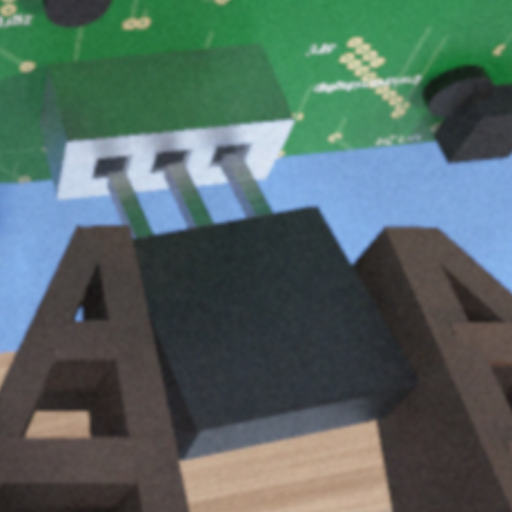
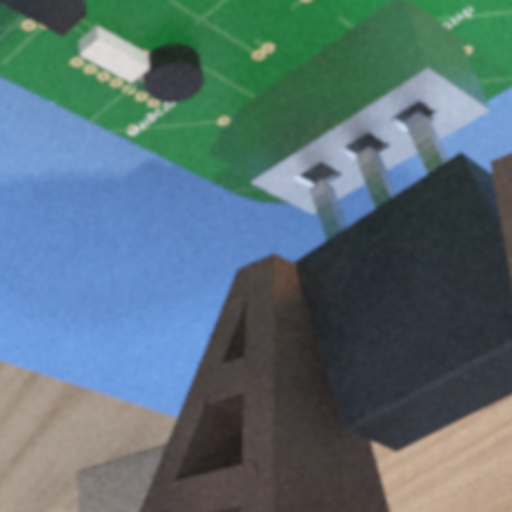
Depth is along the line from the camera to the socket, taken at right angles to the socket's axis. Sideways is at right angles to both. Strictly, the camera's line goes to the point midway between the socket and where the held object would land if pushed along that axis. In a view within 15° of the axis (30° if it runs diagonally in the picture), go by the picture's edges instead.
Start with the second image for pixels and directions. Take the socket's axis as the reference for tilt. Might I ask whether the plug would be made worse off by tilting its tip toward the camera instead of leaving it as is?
No
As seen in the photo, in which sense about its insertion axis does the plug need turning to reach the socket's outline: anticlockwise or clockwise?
anticlockwise
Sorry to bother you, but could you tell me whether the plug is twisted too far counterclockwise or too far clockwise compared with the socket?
Clockwise
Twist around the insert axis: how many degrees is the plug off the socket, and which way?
2°, clockwise
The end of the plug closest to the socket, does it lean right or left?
It leans left.
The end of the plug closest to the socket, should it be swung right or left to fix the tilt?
It should be swung right.
